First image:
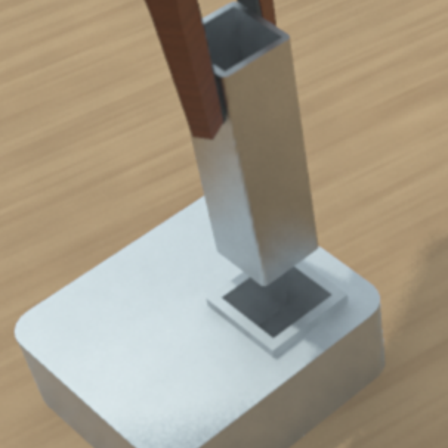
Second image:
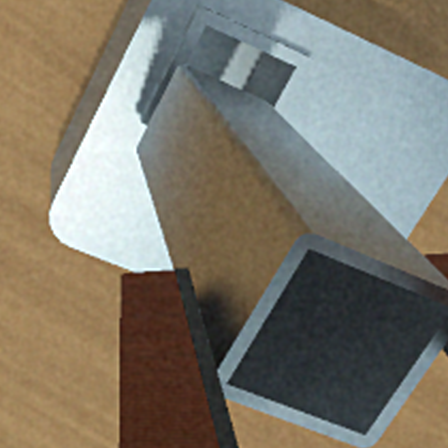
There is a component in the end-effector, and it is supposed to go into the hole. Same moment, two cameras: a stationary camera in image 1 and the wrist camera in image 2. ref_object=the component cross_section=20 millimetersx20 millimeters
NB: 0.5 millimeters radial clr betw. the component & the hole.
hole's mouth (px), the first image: [276, 296]
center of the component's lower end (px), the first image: [267, 248]
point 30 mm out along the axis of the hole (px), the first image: [262, 215]
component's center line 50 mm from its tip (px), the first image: [240, 100]
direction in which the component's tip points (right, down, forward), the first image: [0.00, 0.62, 0.79]
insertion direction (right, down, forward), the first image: [0.00, 0.62, 0.79]
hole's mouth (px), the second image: [227, 91]
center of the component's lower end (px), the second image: [202, 128]
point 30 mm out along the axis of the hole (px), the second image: [270, 141]
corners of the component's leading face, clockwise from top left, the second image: [179, 61], [271, 103], [223, 190], [133, 152]
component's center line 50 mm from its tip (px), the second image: [283, 258]
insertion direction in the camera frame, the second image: [-0.04, -0.29, 0.95]
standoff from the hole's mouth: 10.0 mm
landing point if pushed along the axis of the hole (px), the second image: [192, 112]
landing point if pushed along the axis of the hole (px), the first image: [272, 273]

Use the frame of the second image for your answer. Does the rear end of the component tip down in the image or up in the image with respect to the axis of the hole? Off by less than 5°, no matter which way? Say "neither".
neither

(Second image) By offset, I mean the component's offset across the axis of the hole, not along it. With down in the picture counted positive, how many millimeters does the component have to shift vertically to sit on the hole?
-4.4 mm

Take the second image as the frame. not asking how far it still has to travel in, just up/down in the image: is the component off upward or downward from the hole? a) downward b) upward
a

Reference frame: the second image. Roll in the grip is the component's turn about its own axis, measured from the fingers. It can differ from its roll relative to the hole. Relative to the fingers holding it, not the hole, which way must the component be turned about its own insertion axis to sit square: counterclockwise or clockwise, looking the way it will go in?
Counterclockwise

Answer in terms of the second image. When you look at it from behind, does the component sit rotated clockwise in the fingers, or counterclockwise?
clockwise

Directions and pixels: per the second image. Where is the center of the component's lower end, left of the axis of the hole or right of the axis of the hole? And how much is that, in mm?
left, 7.1 mm

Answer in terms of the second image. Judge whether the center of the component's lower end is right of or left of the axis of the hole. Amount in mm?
left, 7.1 mm
